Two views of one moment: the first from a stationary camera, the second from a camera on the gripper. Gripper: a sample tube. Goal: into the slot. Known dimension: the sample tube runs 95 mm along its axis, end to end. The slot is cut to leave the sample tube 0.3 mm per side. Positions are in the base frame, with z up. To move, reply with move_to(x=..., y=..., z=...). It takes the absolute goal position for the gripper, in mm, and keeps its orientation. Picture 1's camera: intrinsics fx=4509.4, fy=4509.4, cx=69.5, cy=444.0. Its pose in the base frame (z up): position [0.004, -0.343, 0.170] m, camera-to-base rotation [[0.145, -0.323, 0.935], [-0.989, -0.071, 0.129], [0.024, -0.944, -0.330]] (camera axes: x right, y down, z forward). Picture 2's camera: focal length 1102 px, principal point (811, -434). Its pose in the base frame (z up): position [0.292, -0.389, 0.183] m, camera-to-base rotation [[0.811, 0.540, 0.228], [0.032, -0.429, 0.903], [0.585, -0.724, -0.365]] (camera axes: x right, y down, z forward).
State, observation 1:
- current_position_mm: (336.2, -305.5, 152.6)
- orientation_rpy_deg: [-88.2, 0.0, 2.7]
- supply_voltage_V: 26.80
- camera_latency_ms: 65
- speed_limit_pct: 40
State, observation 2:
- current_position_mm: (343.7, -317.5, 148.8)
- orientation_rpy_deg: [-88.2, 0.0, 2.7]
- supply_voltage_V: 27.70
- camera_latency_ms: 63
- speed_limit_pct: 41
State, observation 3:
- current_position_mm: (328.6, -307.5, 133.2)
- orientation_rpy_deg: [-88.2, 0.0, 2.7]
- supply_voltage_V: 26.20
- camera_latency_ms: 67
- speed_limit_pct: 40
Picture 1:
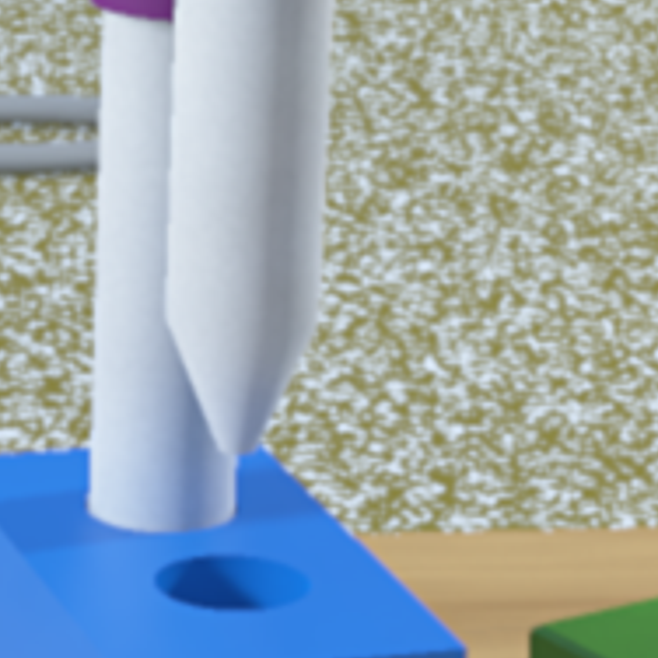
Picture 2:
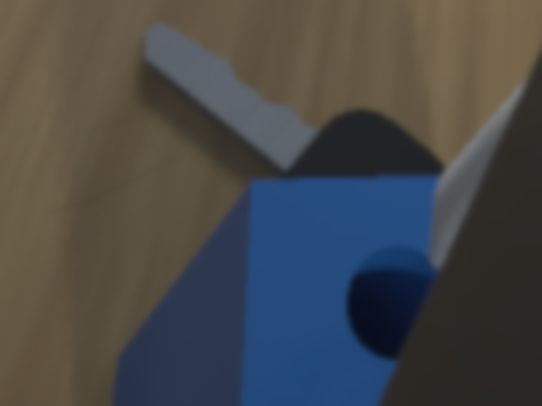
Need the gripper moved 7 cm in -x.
move_to(x=258.6, y=-307.5, z=133.2)
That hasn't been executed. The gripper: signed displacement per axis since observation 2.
(-15.1, 10.0, -15.6)
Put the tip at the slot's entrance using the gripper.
move_to(x=328.6, y=-307.5, z=122.2)
